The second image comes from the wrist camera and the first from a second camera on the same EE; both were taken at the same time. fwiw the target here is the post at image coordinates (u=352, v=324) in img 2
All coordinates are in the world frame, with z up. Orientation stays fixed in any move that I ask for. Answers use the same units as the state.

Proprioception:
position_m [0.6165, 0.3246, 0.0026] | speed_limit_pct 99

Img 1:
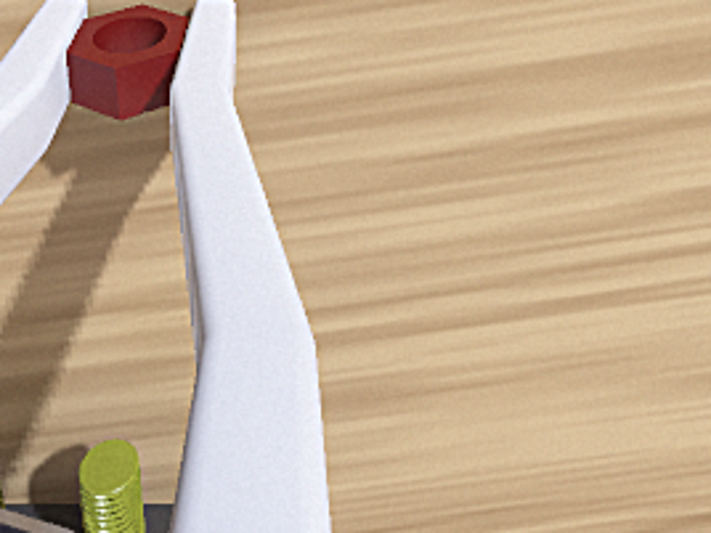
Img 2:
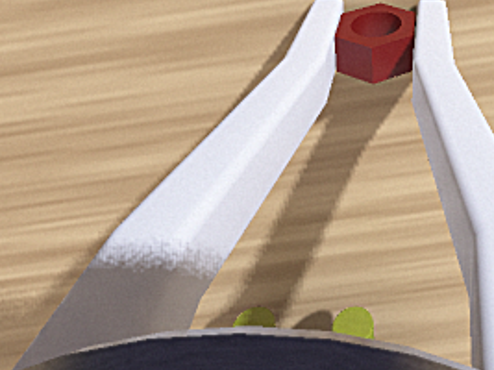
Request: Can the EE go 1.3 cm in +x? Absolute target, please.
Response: [0.6295, 0.3246, 0.0026]
